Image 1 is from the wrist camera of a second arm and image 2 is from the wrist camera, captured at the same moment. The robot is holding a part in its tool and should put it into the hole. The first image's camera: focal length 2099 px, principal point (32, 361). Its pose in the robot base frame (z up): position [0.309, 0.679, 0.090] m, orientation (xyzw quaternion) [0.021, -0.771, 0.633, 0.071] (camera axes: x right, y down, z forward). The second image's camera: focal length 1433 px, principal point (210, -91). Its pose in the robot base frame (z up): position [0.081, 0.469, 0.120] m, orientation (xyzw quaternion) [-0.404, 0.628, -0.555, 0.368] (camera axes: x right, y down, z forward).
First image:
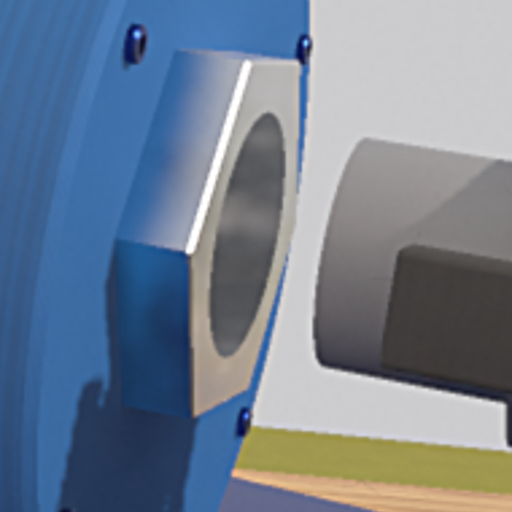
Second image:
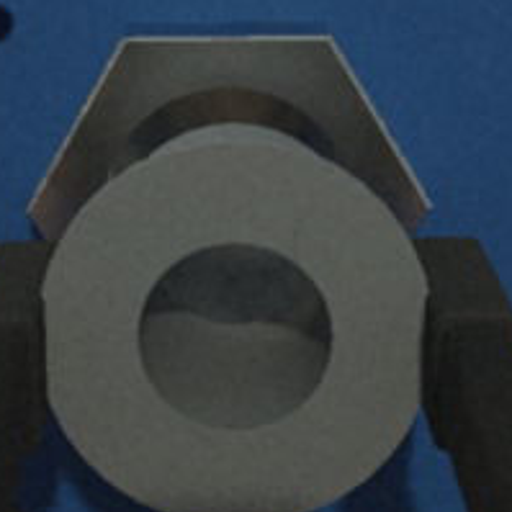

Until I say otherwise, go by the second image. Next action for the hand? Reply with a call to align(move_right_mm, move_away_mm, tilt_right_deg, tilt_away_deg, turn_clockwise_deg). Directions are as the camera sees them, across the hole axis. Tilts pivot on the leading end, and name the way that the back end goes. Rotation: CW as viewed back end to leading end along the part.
align(-0.7, 0.0, 0, 0, 0)
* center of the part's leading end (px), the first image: (346, 253)
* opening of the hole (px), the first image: (248, 235)
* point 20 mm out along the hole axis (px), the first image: (388, 261)
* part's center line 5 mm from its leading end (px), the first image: (381, 259)
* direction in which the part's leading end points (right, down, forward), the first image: [-0.92, -0.19, 0.33]
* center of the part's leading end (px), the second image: (234, 245)
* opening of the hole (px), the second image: (228, 210)
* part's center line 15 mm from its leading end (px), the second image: (234, 288)
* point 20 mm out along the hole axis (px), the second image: (228, 261)
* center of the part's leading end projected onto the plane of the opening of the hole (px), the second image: (233, 210)
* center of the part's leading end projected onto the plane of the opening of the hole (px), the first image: (250, 235)
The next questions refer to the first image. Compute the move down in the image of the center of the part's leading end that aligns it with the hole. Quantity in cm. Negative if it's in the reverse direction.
0.0
